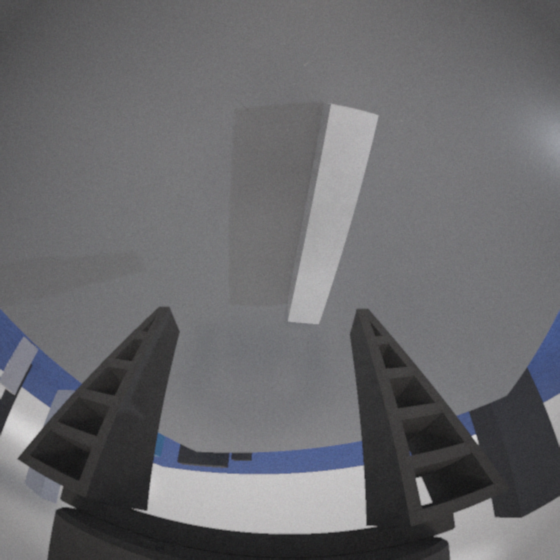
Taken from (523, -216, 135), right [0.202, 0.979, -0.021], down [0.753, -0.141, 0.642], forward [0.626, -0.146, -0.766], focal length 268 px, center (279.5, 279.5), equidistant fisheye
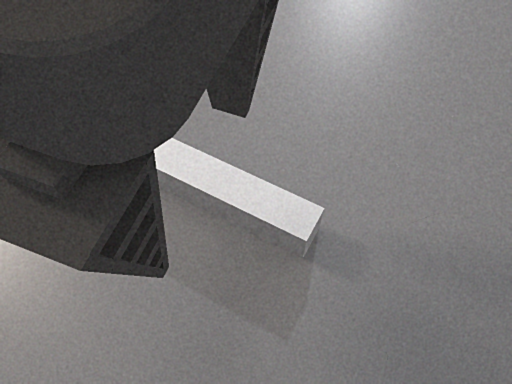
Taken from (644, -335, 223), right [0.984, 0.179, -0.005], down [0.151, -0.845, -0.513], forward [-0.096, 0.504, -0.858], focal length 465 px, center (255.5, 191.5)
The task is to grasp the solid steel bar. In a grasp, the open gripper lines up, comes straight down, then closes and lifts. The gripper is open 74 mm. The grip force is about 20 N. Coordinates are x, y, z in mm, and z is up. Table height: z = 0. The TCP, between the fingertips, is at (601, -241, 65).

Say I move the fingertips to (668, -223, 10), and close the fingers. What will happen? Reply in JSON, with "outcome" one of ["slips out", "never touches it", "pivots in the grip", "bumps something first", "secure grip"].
{"outcome": "never touches it"}
